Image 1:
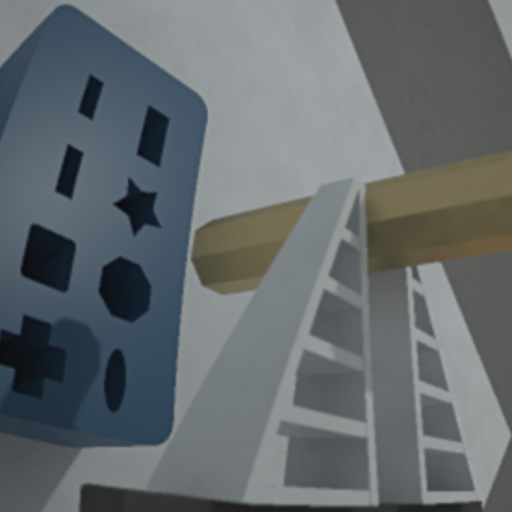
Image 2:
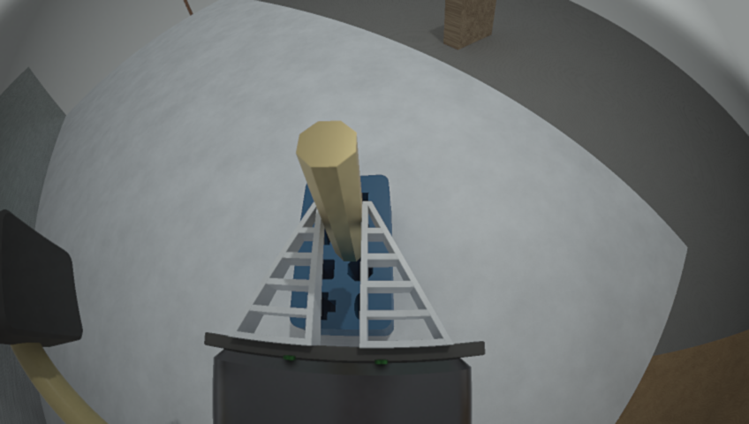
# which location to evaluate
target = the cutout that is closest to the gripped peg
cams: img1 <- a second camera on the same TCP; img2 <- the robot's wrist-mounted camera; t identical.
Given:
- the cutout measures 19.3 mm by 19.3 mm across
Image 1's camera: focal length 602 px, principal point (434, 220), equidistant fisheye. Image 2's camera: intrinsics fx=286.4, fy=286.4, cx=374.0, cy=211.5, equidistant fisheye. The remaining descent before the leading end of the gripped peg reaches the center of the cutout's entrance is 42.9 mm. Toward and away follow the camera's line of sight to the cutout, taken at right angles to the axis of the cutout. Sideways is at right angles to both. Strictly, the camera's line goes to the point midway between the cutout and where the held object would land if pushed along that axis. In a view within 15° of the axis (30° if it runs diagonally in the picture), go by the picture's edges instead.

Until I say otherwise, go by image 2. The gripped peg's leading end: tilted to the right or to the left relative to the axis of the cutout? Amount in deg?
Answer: left, 3 degrees

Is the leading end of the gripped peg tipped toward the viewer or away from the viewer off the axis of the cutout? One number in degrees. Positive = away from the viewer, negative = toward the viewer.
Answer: 6

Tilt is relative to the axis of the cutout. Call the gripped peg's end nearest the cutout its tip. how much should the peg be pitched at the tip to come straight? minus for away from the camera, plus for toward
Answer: +6°
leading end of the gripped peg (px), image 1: (216, 257)
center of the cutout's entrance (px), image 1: (125, 289)
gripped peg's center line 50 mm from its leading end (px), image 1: (388, 223)
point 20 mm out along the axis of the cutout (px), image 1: (163, 275)
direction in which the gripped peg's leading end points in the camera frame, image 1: [-0.92, 0.17, 0.36]
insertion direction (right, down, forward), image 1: [-0.87, 0.28, 0.41]
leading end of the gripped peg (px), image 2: (350, 246)
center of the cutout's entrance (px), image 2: (360, 268)
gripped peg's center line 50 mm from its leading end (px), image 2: (341, 210)
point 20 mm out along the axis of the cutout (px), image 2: (356, 259)
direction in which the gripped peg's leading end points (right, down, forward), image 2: [0.00, 0.43, 0.90]
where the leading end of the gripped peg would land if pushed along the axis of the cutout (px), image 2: (360, 269)
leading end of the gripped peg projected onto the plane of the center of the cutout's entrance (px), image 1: (125, 290)
